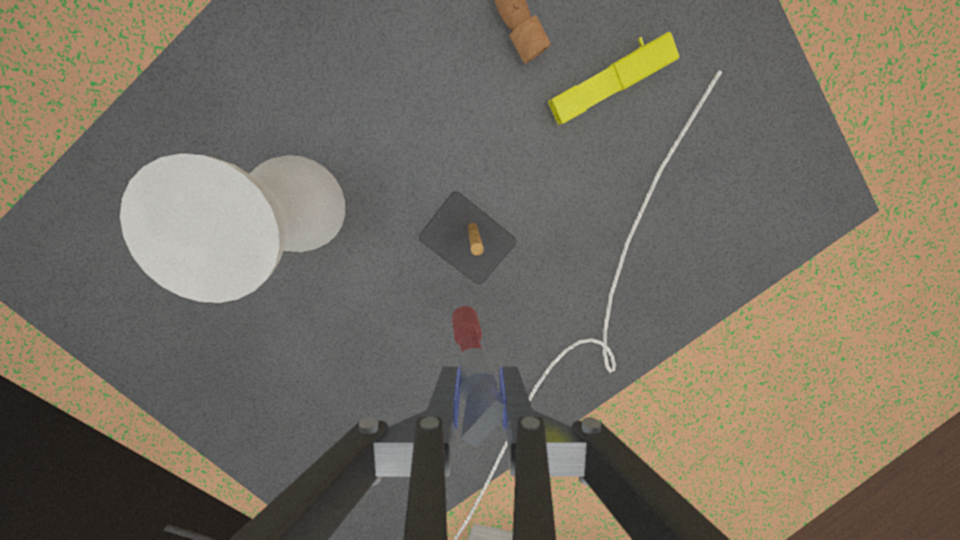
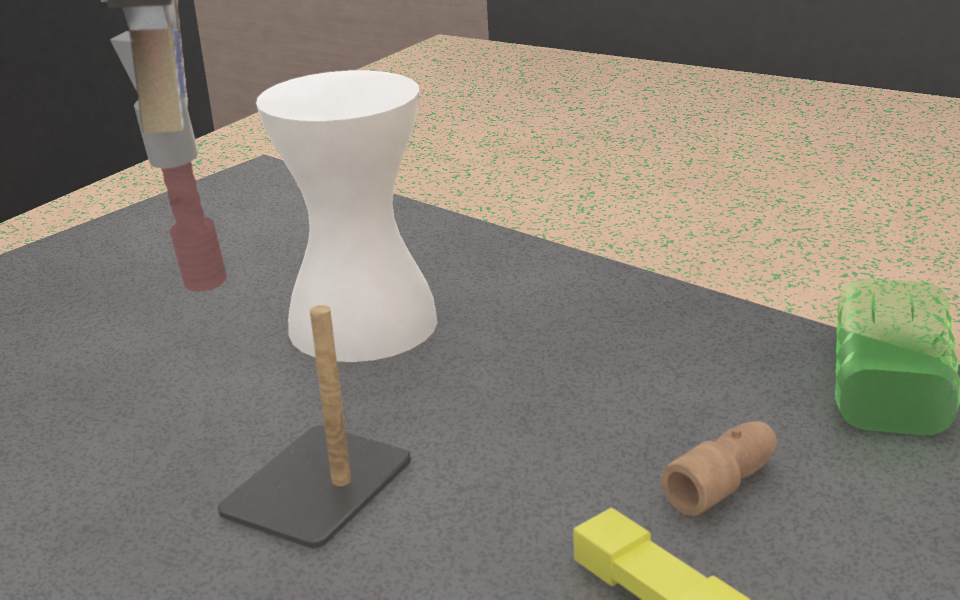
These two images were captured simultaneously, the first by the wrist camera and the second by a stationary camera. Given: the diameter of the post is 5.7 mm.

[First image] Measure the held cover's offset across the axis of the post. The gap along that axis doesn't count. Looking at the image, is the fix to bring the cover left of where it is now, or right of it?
The fix is to bring it right.
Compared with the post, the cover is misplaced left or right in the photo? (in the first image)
Left
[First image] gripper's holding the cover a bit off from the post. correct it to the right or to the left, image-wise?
to the right
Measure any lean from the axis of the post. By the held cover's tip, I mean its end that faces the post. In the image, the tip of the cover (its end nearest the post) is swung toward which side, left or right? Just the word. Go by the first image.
left
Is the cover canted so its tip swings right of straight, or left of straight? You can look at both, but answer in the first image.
Left
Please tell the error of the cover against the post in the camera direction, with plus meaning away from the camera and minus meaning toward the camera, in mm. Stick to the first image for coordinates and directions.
+28.8 mm
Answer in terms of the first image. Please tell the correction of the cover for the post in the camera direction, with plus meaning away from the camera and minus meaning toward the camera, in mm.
-28.8 mm
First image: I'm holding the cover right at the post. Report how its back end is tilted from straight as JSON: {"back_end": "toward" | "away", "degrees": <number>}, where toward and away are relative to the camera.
{"back_end": "away", "degrees": 4}
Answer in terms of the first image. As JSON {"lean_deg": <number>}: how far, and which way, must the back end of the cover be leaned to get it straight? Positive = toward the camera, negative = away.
{"lean_deg": 4}
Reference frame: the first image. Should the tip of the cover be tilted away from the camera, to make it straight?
Yes
